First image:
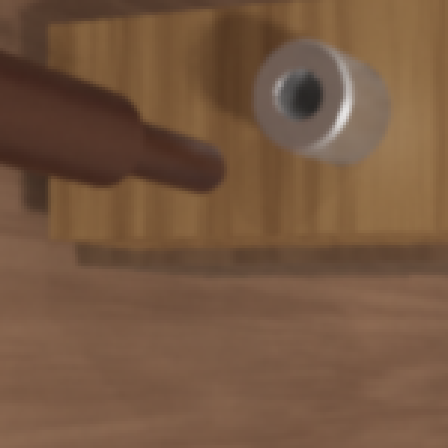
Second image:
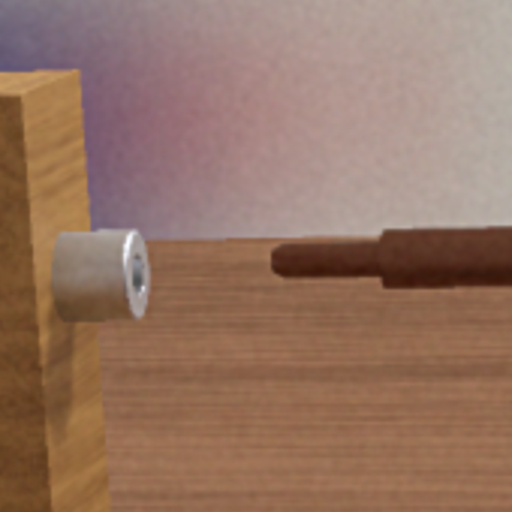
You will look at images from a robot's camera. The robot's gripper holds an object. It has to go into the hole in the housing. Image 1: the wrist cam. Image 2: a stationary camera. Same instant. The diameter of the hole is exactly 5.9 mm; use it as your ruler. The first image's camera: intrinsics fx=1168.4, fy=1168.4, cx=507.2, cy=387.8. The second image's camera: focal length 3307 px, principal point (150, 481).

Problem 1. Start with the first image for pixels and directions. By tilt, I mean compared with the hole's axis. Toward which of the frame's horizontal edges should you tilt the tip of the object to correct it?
Toward the top edge

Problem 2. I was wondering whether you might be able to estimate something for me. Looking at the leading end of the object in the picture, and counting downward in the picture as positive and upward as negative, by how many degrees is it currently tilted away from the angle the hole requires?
+2.0°
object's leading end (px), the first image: (210, 171)
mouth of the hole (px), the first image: (299, 95)
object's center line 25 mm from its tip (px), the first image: (31, 117)
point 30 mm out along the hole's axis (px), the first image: (130, 29)
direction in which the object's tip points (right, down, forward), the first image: [0.33, 0.00, 0.94]
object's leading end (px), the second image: (274, 260)
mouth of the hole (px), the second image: (137, 275)
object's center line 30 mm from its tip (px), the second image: (481, 257)
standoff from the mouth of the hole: 17.2 mm
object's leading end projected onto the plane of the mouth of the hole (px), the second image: (157, 263)
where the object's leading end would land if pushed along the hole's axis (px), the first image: (297, 191)

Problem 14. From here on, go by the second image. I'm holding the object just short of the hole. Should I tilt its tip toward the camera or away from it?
Toward the camera.

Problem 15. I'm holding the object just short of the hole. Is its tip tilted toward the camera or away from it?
Away from the camera.
